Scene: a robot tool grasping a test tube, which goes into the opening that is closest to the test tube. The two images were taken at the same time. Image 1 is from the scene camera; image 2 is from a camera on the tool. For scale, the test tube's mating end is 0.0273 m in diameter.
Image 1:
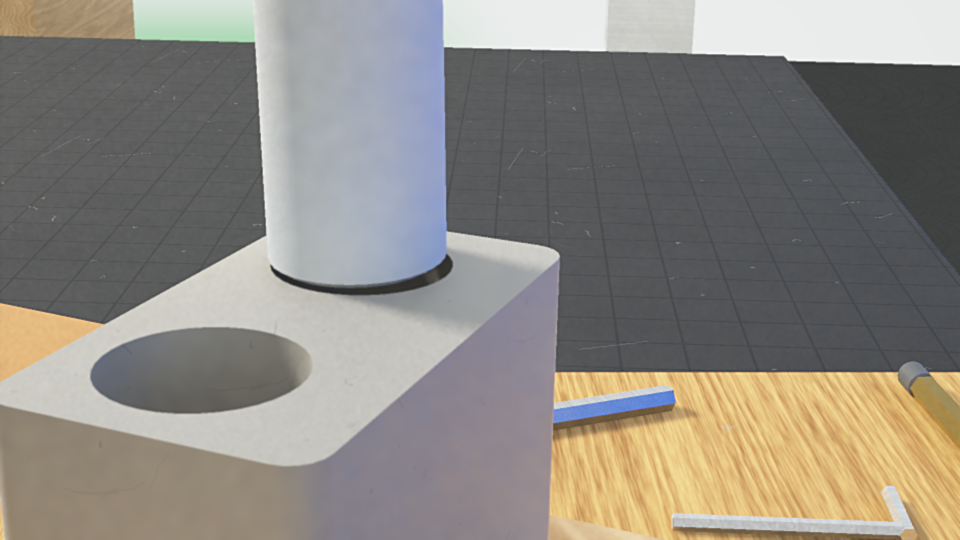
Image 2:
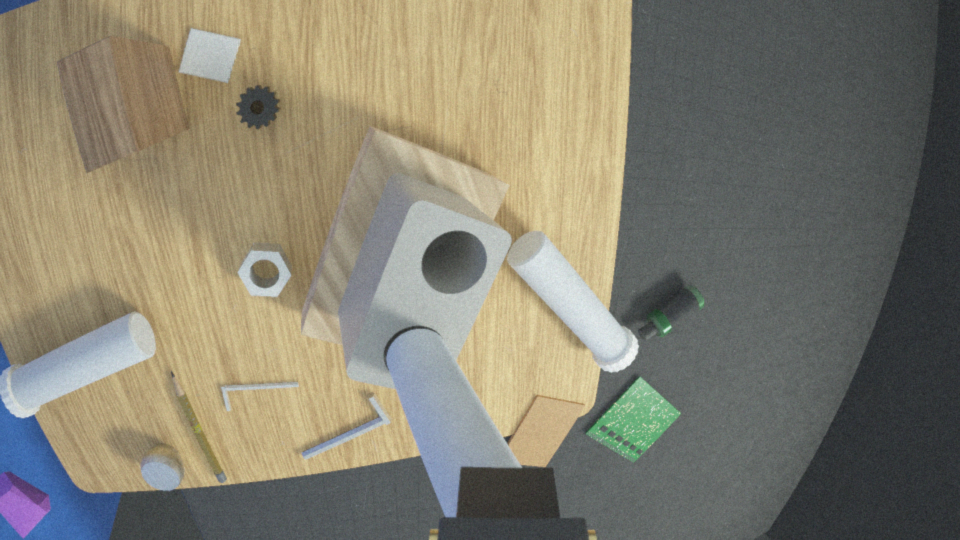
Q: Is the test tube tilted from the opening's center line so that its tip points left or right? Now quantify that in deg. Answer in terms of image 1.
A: 1° right
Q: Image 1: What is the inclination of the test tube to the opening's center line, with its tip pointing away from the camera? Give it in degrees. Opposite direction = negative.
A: 1
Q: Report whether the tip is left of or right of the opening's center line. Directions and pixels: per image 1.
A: left
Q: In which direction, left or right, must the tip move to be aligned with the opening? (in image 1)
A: right
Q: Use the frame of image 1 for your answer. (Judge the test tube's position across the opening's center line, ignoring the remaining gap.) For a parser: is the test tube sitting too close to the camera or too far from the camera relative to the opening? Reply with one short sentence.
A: It is too far from the camera.
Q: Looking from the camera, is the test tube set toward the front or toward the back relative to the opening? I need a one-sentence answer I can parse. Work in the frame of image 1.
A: It is set toward the back.
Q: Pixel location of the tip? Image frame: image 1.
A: [357, 258]
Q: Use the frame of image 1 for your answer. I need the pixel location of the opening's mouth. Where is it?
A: [362, 263]
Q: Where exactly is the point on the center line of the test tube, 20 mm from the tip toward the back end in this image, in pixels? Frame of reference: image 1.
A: [353, 132]
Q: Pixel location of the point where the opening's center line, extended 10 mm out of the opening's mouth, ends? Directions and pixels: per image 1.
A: [361, 201]
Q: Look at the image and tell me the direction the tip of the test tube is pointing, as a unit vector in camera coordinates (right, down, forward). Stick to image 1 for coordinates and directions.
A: [0.00, 0.93, 0.36]
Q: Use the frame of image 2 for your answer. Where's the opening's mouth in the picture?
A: [414, 353]
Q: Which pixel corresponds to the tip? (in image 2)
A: [416, 355]
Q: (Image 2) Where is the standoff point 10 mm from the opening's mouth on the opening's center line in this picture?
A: [419, 366]
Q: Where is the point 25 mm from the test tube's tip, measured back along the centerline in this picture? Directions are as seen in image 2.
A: [431, 387]
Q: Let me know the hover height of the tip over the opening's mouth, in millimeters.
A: 1
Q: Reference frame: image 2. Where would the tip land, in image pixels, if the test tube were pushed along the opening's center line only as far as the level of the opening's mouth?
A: [416, 354]
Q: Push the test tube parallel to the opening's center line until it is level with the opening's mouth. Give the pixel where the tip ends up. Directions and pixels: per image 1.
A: [358, 261]
